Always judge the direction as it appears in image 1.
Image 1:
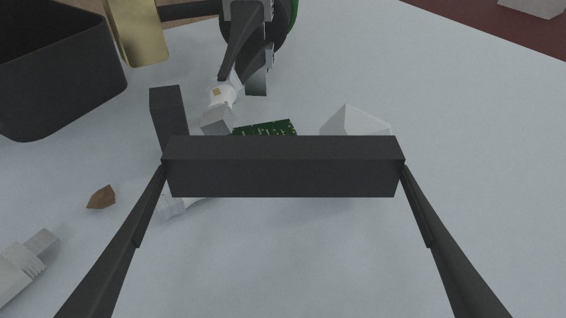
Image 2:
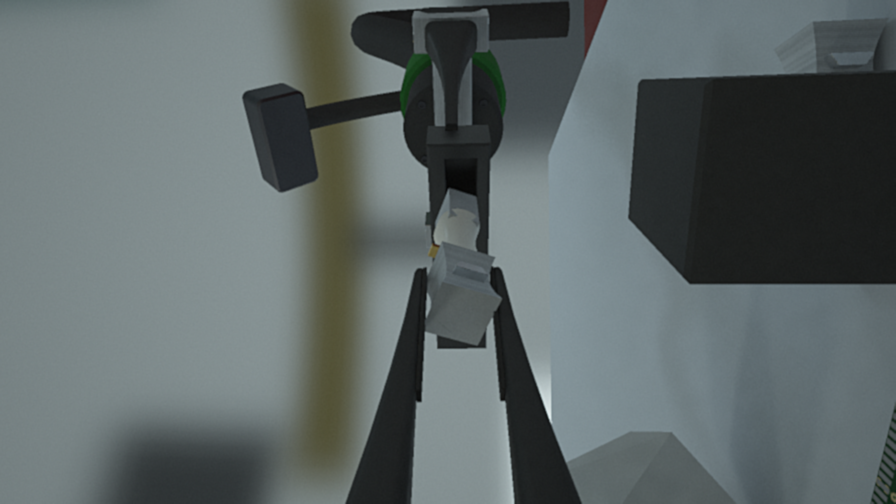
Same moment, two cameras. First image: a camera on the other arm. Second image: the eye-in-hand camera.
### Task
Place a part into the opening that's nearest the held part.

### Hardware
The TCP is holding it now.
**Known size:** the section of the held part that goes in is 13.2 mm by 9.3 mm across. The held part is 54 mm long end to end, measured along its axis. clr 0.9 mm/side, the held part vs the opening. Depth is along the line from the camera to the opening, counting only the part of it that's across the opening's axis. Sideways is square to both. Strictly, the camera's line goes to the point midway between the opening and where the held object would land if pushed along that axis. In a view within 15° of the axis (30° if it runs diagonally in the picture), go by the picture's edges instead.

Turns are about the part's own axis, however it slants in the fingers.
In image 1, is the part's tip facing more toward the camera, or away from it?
toward
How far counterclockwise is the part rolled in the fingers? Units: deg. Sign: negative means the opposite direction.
21.4
